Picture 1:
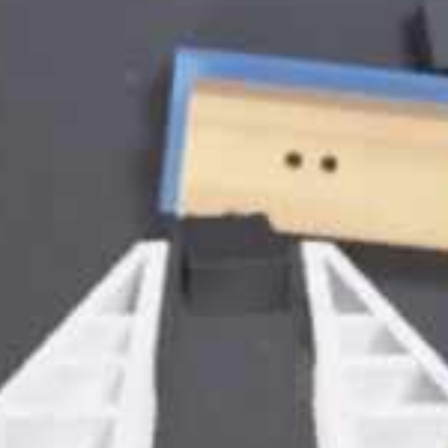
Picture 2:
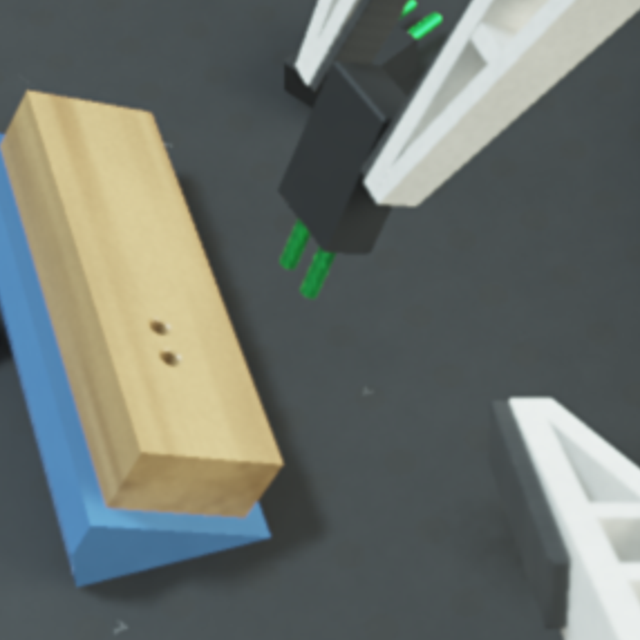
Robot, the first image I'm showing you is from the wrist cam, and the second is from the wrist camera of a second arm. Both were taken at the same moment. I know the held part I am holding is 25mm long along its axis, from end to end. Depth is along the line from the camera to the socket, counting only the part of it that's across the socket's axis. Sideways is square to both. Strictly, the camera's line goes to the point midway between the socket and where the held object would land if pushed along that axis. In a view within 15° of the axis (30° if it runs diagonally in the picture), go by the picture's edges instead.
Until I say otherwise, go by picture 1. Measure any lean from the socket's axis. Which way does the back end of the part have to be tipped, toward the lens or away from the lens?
Away from the lens
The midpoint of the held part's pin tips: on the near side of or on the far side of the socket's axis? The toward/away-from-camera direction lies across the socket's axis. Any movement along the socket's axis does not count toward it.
near side
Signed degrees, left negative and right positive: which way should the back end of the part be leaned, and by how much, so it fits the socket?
-8°
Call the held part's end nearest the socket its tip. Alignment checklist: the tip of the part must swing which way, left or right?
right
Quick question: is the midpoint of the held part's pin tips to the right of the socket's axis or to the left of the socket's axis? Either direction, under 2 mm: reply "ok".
left
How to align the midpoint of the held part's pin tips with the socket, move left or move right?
right
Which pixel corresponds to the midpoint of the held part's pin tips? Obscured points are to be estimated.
(210, 218)
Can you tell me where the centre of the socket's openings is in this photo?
(311, 163)
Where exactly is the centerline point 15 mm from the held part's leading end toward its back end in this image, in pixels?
(227, 258)
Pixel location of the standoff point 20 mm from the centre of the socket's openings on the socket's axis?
(320, 211)
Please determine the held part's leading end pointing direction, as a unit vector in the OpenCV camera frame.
[-0.14, -0.23, 0.96]
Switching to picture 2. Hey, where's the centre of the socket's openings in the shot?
(165, 341)
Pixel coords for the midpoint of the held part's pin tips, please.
(297, 278)
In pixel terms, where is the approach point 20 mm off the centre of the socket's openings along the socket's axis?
(236, 225)
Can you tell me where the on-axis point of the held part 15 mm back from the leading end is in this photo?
(347, 167)
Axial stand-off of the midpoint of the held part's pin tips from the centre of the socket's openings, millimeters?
25.7 mm
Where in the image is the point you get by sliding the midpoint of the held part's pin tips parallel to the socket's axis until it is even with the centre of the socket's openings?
(199, 429)
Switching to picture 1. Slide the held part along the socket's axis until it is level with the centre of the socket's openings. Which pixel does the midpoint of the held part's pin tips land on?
(213, 156)
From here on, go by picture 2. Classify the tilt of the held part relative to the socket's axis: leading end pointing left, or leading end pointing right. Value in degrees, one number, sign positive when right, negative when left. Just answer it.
8
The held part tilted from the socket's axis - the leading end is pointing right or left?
right
